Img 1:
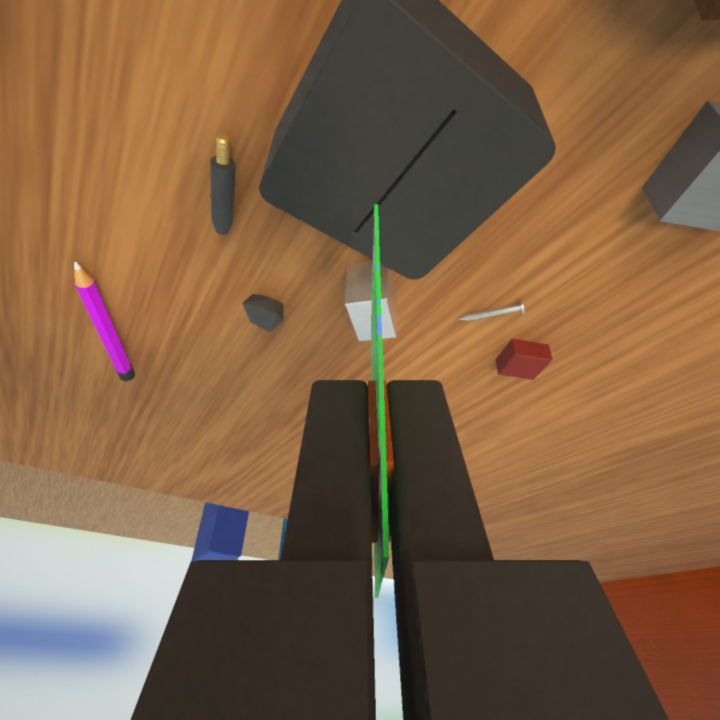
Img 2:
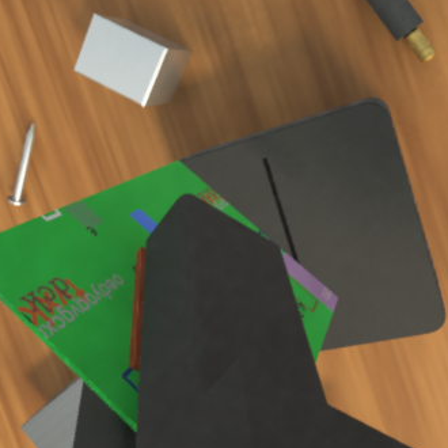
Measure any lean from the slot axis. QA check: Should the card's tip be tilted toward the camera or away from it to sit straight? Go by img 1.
The tip should be tilted 2° away from the camera.
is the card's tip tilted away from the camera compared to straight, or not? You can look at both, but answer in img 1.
no
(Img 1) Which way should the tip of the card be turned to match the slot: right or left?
Right
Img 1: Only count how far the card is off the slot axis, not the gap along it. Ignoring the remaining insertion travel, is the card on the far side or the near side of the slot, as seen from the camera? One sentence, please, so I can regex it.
It is on the far side.
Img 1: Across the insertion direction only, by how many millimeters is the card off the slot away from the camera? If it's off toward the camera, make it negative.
+10.4 mm
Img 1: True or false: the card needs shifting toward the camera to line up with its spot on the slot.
True
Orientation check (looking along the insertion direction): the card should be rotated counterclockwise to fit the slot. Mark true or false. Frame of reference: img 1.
False
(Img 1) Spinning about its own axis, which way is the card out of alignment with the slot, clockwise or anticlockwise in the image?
It's out anticlockwise.
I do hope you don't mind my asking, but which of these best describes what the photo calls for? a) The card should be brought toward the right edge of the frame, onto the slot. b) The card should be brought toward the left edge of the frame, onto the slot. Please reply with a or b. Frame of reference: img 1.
a
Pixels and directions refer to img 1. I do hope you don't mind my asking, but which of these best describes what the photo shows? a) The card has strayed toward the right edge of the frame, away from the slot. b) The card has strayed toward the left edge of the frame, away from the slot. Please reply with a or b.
b
